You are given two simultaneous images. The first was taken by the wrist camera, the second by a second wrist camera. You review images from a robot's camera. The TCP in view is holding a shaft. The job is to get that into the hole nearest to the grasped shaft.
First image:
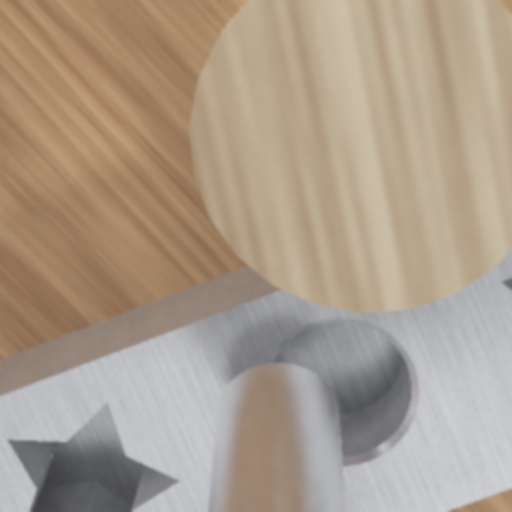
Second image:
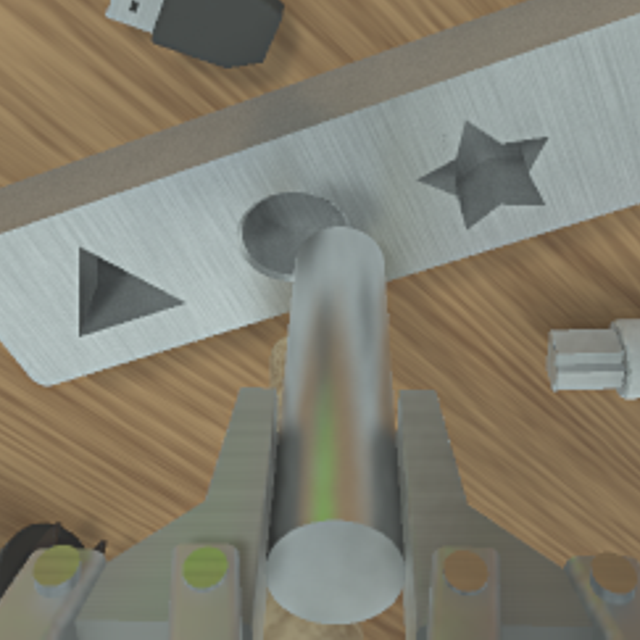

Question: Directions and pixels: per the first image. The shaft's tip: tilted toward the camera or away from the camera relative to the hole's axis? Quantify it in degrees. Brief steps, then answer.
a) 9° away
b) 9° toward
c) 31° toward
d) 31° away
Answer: Tip at x=278, y=416
10 mm back along its center line: x=277, y=462
If it were straight, that would be at x=276, y=451
The difference has a component of 10.8 px away from the camera
At about 7.36 px/mm, that's 10.8 / 7.36 = 1.5 mm
Its back end leans asin(1.5 / 10) = 9° that way, so its tip points toward the camera
Final answer: b

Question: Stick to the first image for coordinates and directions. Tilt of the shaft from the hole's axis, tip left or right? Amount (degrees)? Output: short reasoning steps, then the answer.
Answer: Tip at x=278, y=416
10 mm back along its center line: x=277, y=462
If it were straight, that would be at x=276, y=451
The difference has a component of 1.0 px right
At about 7.93 px/mm, that's 1.0 / 7.93 = 0.1 mm
Its back end leans asin(0.1 / 10) = 1° that way, so its tip points left
Final answer: Left, 1°
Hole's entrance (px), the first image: x=339, y=392
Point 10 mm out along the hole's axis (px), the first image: x=342, y=425
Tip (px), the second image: x=339, y=265
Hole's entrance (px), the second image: x=294, y=238
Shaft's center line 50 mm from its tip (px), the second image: x=336, y=501
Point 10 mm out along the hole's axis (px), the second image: x=292, y=276
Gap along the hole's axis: 7.4 mm
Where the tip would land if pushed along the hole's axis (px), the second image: x=339, y=237
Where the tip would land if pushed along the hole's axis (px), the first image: x=279, y=392

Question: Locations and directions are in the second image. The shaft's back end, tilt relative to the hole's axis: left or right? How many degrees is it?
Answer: Left, 1°

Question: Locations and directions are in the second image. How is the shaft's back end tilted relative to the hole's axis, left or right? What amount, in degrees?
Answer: Left, 1°
